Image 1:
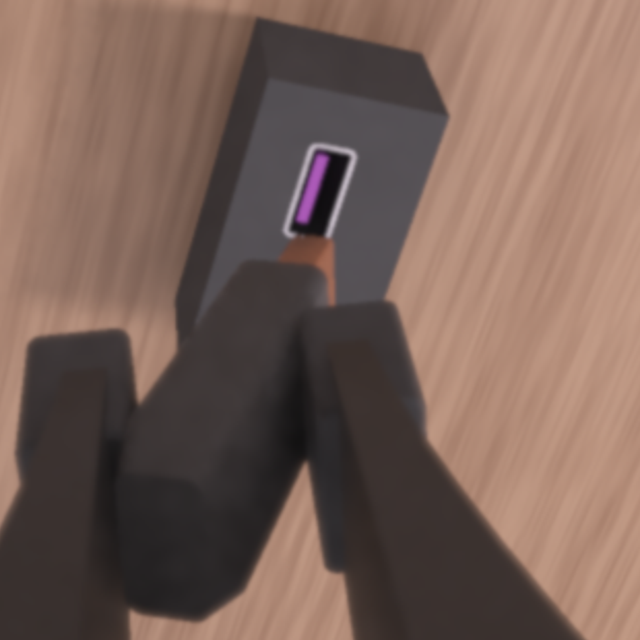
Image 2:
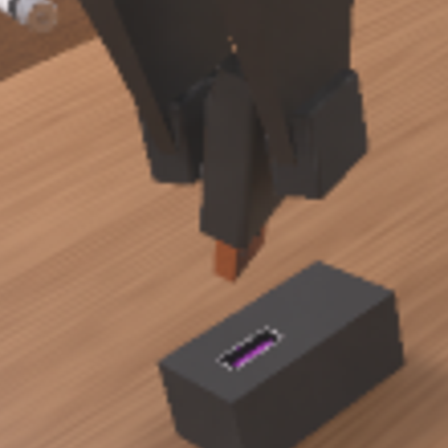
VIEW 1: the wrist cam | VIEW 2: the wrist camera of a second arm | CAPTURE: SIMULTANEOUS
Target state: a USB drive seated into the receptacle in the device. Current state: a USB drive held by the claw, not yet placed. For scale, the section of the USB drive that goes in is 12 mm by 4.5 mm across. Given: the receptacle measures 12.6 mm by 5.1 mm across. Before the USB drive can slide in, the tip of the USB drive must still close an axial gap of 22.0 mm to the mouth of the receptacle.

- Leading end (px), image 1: (314, 286)
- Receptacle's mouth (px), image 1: (319, 193)
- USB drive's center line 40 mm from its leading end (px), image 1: (196, 491)
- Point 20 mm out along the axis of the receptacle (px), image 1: (340, 283)
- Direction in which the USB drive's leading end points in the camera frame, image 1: [0.23, -0.30, 0.93]
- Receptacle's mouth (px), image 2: (249, 348)
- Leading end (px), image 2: (239, 258)
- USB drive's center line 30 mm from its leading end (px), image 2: (249, 139)
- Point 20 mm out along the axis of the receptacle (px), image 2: (231, 262)
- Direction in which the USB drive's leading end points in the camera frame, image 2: [-0.12, 0.68, 0.72]
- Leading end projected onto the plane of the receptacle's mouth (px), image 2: (259, 355)
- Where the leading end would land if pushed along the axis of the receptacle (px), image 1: (294, 186)

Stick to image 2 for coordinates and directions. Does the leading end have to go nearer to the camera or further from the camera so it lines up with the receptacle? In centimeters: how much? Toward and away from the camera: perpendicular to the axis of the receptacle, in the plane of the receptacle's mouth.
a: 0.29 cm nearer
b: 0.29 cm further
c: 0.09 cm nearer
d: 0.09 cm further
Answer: b

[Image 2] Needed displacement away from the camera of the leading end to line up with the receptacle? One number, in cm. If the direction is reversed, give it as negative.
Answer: 0.29

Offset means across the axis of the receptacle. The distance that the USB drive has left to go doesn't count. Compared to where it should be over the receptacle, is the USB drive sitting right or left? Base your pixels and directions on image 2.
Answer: right

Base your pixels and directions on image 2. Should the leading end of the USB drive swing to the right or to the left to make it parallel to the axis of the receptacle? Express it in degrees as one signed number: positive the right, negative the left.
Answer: 11.1

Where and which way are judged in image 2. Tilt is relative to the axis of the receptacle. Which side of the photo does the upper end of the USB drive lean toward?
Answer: The right.

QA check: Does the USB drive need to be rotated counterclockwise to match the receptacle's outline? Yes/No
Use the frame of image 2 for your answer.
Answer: No

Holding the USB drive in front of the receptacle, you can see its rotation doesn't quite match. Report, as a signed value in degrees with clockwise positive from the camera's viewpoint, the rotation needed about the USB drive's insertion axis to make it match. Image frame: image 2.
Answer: +18.4 degrees

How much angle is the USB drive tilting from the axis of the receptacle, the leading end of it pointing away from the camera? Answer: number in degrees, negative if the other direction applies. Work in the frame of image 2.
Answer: 19.5

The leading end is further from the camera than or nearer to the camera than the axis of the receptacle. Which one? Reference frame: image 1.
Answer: Nearer

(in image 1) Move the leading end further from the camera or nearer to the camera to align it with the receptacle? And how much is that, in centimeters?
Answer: Further, 0.18 cm

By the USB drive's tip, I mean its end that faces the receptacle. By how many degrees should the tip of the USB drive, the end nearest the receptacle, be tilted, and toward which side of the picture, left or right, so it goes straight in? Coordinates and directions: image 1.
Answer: 19.0° to the left
